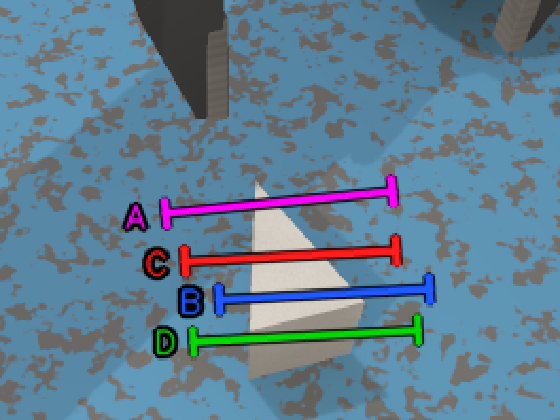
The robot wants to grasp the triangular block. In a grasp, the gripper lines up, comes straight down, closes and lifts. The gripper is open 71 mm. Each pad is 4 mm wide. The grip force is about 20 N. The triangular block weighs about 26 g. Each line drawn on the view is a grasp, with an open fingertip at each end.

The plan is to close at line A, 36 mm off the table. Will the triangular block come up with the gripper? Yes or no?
No
